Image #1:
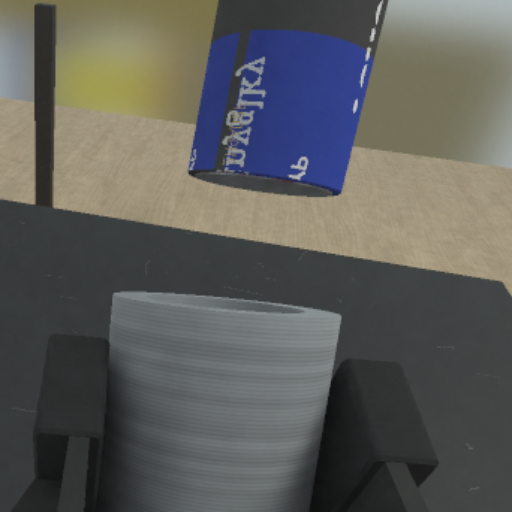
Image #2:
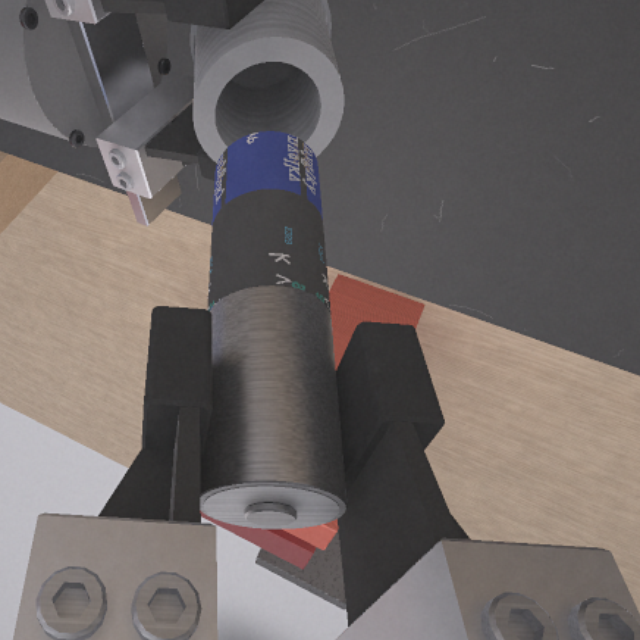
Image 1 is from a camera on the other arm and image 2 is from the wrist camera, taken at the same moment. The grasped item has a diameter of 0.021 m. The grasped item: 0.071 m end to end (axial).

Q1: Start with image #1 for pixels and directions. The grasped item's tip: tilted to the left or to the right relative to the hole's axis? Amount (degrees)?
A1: left, 4°
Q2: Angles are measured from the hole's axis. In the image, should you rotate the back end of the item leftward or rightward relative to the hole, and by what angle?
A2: Leftward, 4°
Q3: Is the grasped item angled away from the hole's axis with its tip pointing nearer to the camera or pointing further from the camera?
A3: further
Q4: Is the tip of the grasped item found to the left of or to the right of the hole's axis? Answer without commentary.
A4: right
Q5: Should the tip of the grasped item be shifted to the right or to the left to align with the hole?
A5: left
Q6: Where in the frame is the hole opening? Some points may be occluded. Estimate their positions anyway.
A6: (223, 303)
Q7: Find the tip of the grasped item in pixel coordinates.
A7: (261, 185)
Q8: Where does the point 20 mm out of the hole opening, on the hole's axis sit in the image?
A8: (241, 161)
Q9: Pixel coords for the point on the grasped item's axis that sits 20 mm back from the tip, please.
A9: (295, 27)
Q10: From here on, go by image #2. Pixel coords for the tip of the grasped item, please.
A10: (266, 173)
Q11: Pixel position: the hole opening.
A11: (267, 114)
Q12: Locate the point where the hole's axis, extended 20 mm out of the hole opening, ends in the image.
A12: (273, 170)
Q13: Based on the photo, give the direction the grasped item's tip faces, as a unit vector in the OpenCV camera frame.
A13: [0.07, -0.84, 0.53]
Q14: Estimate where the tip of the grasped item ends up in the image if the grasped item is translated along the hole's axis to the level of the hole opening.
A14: (262, 127)
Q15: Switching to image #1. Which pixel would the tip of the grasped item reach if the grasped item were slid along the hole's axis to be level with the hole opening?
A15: (245, 305)
